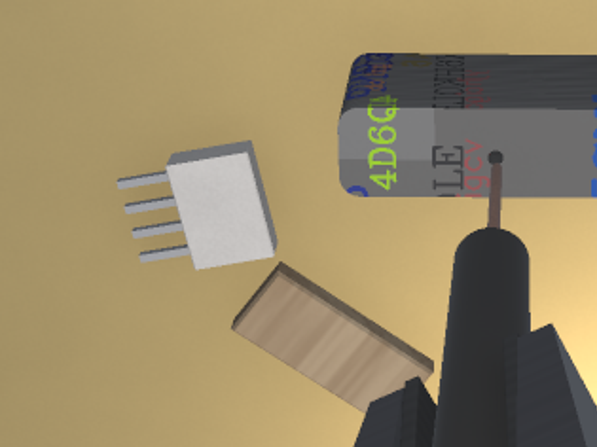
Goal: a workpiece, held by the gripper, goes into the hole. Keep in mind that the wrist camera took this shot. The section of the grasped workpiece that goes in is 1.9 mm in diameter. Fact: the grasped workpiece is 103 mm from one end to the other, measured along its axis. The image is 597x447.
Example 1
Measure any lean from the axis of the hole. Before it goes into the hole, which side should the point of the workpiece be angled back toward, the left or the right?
It should be angled back toward the left.

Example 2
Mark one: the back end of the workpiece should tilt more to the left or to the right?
right

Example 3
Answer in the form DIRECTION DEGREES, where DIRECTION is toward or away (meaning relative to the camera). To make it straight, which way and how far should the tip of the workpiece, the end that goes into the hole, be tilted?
toward 3
